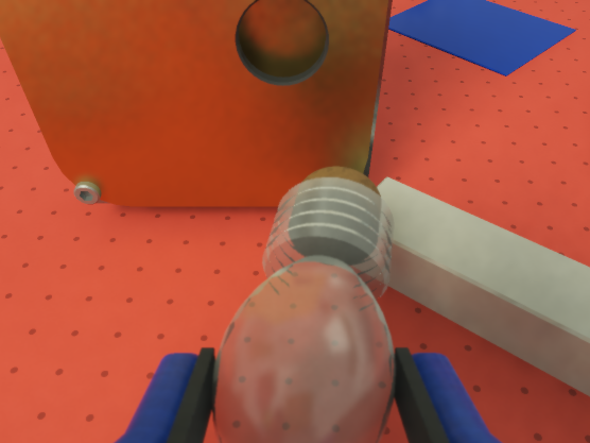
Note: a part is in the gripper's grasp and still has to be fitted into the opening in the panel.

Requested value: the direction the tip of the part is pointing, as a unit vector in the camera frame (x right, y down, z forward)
[0.19, -0.73, 0.66]
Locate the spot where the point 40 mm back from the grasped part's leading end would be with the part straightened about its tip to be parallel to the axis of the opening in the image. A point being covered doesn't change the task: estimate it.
(356, 390)
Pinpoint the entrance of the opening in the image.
(282, 42)
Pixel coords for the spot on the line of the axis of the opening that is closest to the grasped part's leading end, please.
(279, 115)
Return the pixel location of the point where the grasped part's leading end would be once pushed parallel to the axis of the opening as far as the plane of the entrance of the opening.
(332, 120)
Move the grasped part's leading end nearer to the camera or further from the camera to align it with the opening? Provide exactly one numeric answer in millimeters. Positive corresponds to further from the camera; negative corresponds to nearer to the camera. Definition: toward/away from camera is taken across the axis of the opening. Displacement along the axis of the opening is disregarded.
-18.6
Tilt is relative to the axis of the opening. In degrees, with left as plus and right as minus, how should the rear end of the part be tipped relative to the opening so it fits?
-11°
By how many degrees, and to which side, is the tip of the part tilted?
11° to the right
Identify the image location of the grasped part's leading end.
(339, 198)
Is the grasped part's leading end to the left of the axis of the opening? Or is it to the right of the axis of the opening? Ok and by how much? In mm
right, 10.2 mm
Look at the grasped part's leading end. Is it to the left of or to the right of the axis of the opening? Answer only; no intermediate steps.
right
